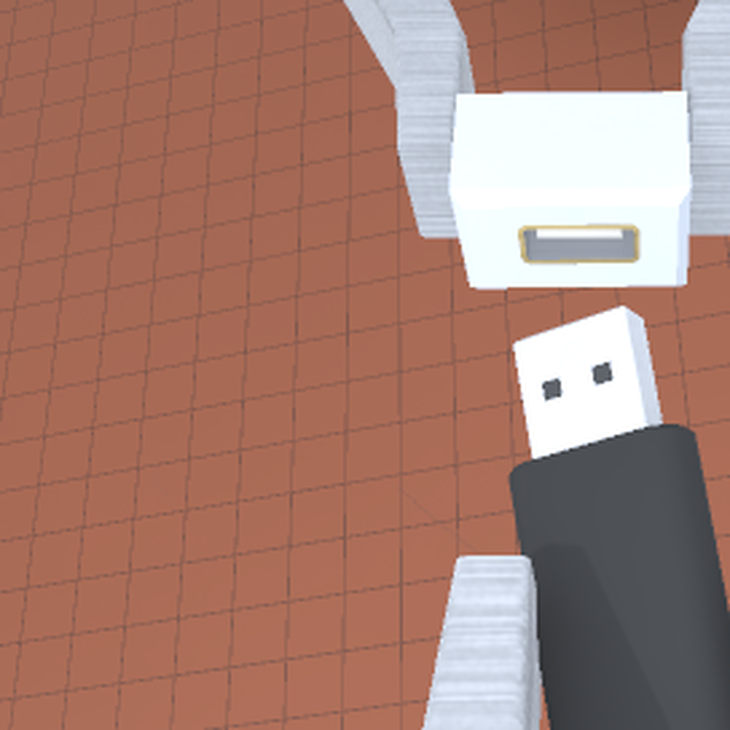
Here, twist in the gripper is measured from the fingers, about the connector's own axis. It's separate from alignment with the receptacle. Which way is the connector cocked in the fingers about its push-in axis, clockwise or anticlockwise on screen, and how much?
anticlockwise, 24°

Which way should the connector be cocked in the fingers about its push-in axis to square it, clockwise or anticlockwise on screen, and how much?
clockwise, 24°

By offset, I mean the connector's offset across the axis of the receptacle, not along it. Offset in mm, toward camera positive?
12 mm

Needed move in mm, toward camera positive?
-12 mm

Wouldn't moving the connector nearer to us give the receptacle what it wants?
No

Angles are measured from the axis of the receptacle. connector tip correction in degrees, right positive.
10

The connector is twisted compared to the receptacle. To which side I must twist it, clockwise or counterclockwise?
Clockwise

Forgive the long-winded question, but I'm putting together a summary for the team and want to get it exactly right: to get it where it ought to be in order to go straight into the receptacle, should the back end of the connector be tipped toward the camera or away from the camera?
Toward
